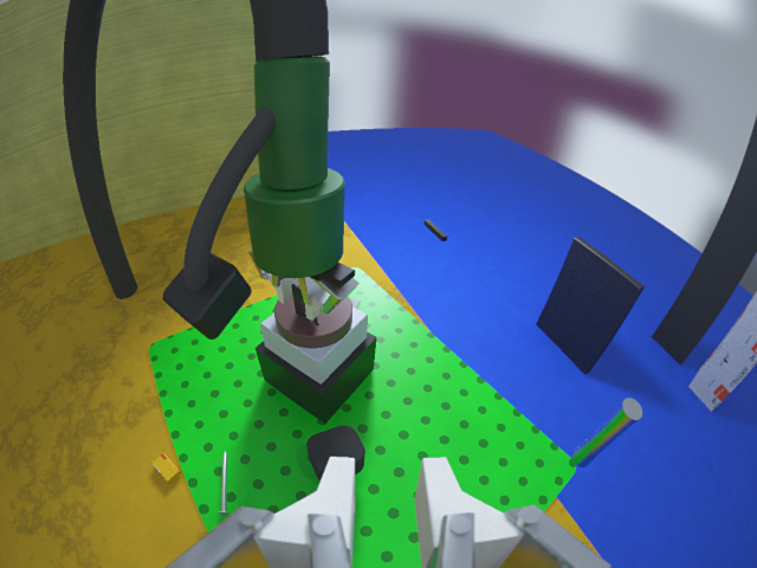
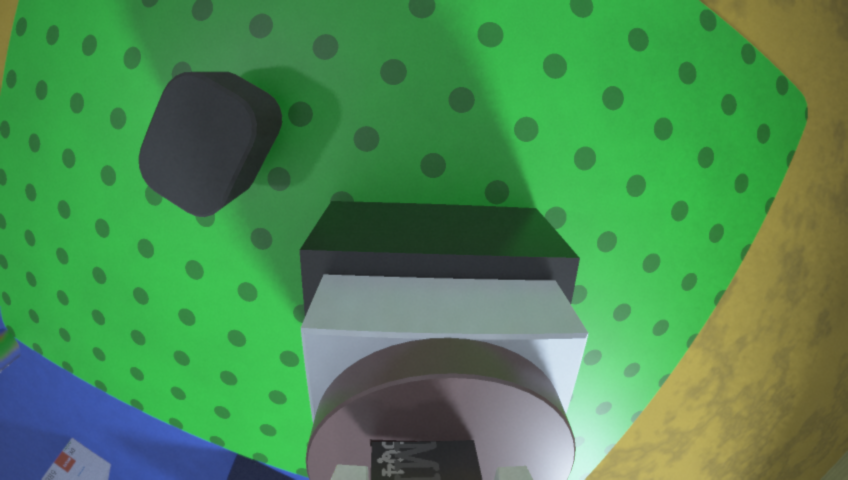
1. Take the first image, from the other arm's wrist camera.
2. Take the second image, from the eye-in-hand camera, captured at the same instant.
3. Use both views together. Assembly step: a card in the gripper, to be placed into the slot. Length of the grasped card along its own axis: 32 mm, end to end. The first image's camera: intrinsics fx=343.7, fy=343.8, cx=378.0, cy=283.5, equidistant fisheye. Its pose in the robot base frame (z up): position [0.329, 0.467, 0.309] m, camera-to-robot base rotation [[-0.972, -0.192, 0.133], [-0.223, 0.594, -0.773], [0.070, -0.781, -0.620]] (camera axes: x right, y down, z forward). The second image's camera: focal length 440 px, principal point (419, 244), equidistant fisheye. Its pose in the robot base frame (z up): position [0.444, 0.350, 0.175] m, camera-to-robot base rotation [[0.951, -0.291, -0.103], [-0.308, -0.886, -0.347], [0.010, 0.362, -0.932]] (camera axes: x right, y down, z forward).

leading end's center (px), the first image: (306, 318)
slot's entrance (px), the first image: (307, 318)
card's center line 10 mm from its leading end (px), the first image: (305, 309)
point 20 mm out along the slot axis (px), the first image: (306, 301)
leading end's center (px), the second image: (423, 444)
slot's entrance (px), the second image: (421, 444)
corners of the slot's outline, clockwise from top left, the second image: (369, 439), (473, 440), (472, 448), (369, 446)
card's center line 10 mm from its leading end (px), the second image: (426, 476)
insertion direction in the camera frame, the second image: [-0.01, -0.36, 0.93]
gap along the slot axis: 0.7 mm
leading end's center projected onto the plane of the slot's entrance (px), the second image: (423, 441)
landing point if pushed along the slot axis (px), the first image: (306, 319)
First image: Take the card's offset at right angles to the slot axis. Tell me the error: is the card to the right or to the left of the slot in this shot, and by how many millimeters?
To the left, 0.9 millimeters
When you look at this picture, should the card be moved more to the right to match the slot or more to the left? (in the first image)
right
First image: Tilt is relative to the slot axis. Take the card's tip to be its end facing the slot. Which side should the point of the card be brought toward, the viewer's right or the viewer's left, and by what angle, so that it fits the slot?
The viewer's left, 2°
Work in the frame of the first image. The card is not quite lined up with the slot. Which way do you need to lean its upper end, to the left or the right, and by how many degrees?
To the right, 2°
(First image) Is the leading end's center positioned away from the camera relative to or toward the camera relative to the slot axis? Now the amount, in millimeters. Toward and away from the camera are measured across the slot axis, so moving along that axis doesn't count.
0.4 mm toward
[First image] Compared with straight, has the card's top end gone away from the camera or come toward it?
Away
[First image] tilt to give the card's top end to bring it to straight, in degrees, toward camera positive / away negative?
+2°
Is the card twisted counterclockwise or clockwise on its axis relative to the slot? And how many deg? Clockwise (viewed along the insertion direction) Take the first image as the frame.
0°
